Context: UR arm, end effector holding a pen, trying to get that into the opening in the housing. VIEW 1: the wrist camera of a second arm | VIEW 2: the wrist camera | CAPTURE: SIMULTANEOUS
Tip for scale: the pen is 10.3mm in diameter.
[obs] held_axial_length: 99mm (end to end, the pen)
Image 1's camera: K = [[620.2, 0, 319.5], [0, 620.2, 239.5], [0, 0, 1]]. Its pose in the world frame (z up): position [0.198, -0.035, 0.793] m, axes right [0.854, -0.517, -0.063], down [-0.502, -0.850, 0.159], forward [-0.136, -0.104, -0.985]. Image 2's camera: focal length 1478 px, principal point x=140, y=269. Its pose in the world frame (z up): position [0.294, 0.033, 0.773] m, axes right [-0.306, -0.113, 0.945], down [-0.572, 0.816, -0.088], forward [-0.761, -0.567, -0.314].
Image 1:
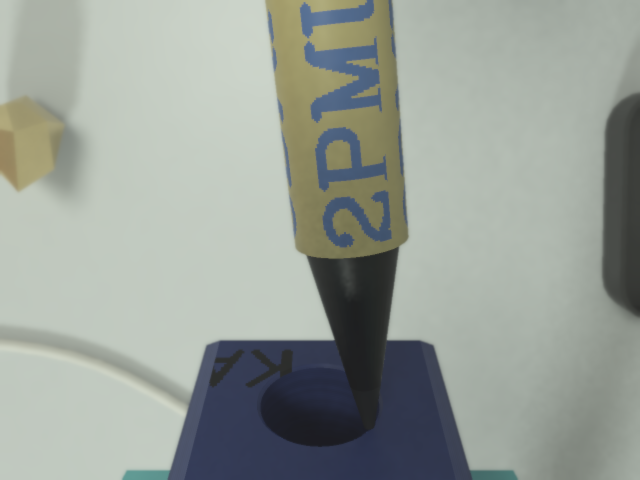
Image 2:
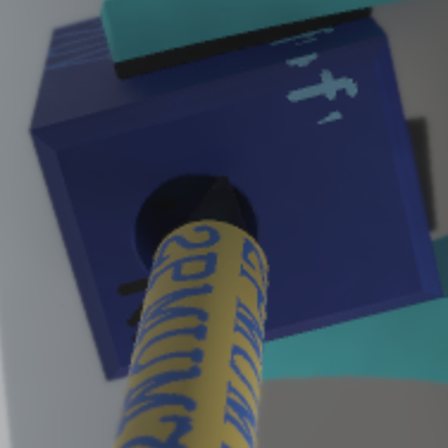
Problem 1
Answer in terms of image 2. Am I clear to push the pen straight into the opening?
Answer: No. Swing the pen's rear end 8 deg right and 7 deg to the near side, pivoting on its leading end. Shift the pen 4 mm left and 5 mm to the far side. Then slide it straight in.

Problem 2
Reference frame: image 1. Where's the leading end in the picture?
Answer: x=369, y=426

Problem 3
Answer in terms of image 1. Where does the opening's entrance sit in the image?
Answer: x=319, y=401

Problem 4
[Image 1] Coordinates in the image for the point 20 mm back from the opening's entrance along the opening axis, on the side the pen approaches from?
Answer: x=319, y=226

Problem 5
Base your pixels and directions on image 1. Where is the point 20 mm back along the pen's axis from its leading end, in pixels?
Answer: x=350, y=232

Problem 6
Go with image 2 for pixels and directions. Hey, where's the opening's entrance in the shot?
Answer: x=196, y=234

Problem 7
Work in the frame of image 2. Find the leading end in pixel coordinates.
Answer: x=223, y=180

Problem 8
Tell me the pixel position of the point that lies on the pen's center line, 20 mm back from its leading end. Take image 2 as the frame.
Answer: x=209, y=276

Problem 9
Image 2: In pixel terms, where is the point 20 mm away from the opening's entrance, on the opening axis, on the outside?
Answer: x=206, y=308

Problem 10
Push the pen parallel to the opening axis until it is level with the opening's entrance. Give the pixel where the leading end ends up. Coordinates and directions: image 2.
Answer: x=223, y=179

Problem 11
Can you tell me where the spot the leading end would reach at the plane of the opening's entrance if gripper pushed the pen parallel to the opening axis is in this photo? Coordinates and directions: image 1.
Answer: x=369, y=428

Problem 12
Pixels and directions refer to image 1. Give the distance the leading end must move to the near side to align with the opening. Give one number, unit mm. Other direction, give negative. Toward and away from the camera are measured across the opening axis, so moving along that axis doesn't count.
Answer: -4
